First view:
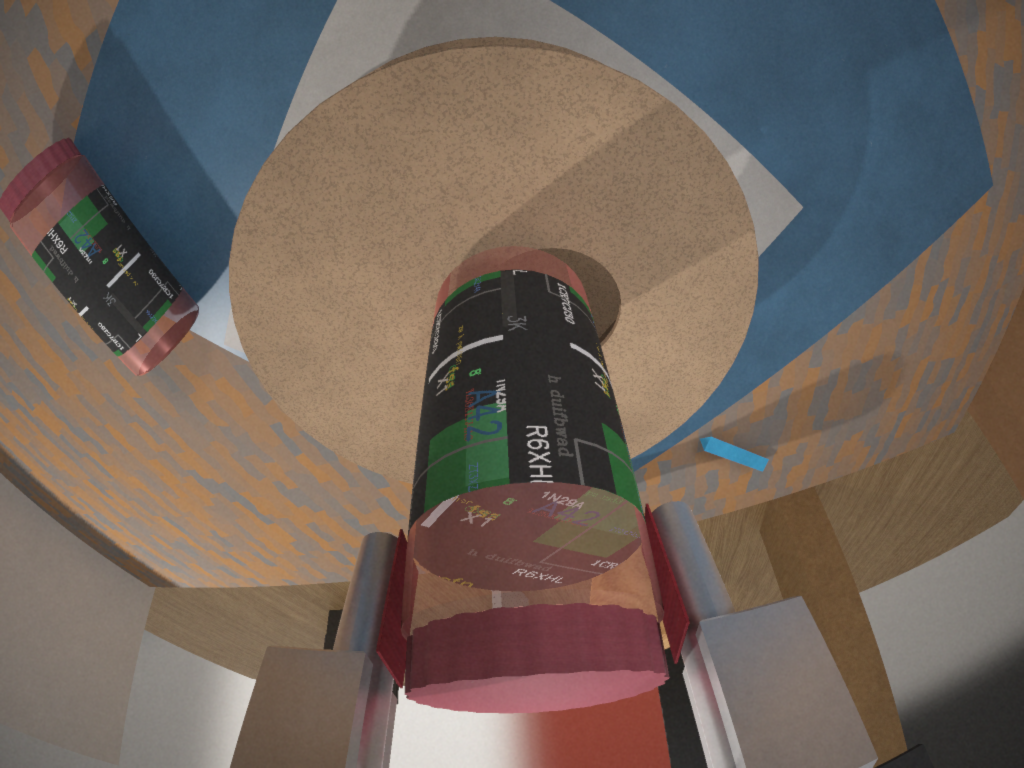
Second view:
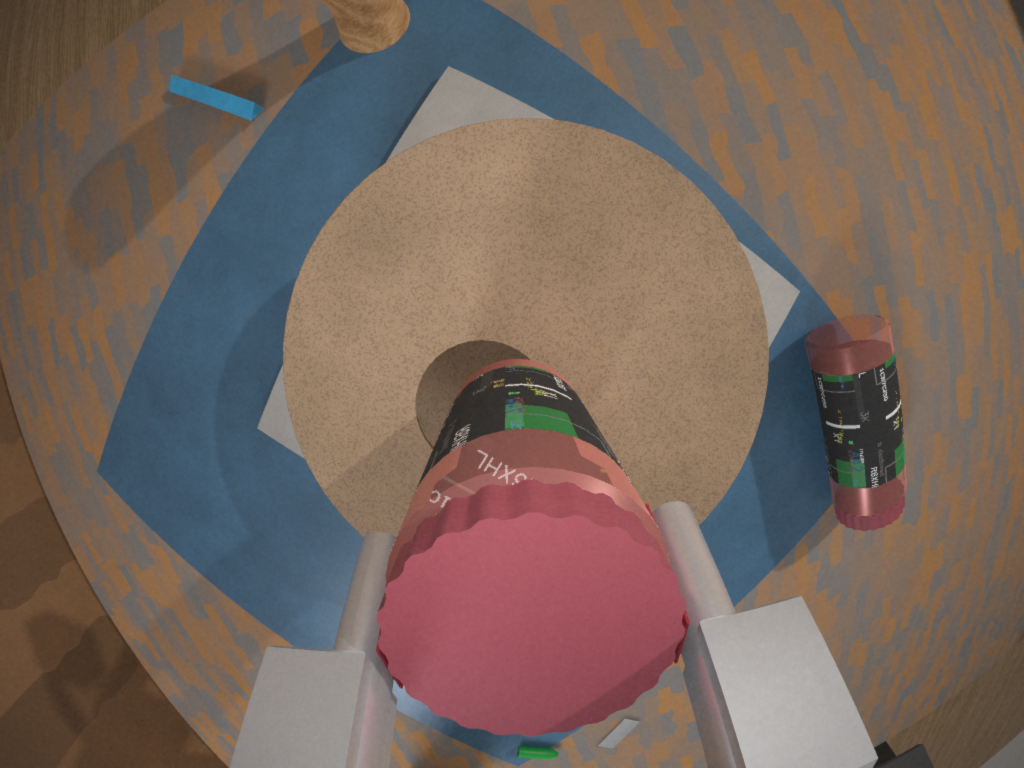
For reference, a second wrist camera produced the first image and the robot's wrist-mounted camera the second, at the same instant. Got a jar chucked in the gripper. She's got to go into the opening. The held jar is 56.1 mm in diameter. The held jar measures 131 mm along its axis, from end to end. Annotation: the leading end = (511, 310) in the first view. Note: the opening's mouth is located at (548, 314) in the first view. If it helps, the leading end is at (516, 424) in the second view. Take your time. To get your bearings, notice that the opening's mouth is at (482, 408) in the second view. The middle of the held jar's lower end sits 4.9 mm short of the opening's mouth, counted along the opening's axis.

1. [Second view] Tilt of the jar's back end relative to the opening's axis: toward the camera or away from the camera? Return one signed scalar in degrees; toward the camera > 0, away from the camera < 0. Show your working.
If it were straight, the jar would be seen about 17° from end-on
It's seen about 17° from end-on
Its back end leans 17 - 17 = 0°
So: 0
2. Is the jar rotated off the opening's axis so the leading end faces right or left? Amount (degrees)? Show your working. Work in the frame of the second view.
Leading end at (516, 424)
50 mm back along its center line: (520, 470)
If it were straight, that would be at (517, 470)
The difference has a component of 2.6 px right
At about 3.14 px/mm, that's 2.6 / 3.14 = 0.8 mm
Its back end leans asin(0.8 / 50) = 1° that way, so its leading end points left
So: left, 1°
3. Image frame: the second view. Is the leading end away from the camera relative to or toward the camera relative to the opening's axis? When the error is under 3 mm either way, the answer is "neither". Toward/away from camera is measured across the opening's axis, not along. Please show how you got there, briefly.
The second view: leading end at (516, 424), opening at (482, 408)
The first view: leading end at (511, 310), opening at (548, 314)
Let g be the gap along the axis, d the offset away from the second view's camera, and s the offset to the right in the second view
s ≈ 15.0 mm
In the second view it looks 3.1 mm out along the axis: 0.27 g + 0.95 d - 0.13 s = 3.1
In the first view it looks -4.0 mm out along the axis: 0.59 g - 0.76 d - 0.26 s = -4.0
Solving: g = 4.9 mm, d = 3.9 mm
So: away
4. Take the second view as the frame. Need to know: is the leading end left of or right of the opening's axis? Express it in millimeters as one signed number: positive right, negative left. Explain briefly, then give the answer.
Leading end at (516, 424), opening at (482, 408)
Gap along the axis ≈ 4.9 mm
Pushed straight in, it lands at (516, 421)
Its miss has a component of 35.3 px right
Scale that way ≈ 2.35 px/mm
Offset = 35.3 / 2.35 = 15.0 mm
So: +15.0
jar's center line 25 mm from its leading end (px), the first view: (514, 354)
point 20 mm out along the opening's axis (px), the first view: (554, 347)
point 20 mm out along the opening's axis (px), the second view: (479, 421)
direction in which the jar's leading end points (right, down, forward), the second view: [-0.01, -0.21, 0.98]
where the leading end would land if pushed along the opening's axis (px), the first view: (510, 303)
